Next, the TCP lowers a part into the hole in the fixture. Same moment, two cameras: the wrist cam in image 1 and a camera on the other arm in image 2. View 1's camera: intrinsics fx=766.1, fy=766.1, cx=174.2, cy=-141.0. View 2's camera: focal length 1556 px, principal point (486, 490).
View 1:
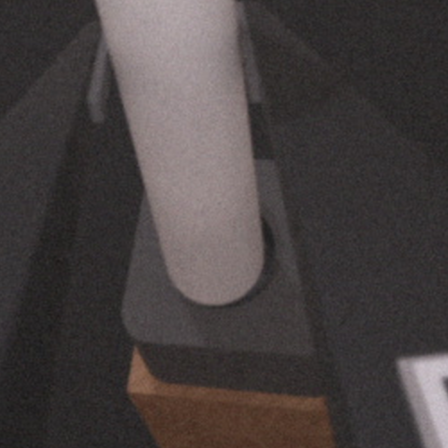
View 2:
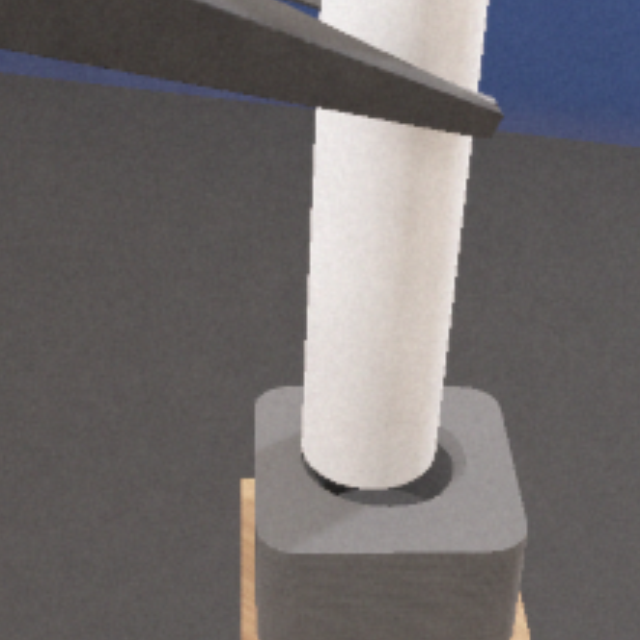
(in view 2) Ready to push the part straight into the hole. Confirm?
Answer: Not yet. Tilt the part's top 4° farther from the camera, pivoting on its tip. Move the part 2.7 mm right and 1.2 mm closer to the camera. Then push it straight in.
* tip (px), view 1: (214, 253)
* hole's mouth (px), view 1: (222, 244)
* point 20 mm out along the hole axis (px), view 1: (208, 198)
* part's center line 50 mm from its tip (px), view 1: (189, 120)
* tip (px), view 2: (368, 445)
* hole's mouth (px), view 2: (384, 456)
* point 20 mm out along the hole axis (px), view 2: (389, 356)
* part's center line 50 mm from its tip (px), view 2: (389, 186)
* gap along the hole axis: 1.2 mm
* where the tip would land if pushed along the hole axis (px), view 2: (368, 450)
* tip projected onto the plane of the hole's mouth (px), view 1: (215, 255)

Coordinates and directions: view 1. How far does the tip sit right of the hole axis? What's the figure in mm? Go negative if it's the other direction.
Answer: -2.4

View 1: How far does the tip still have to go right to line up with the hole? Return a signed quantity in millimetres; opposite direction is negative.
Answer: 2.4
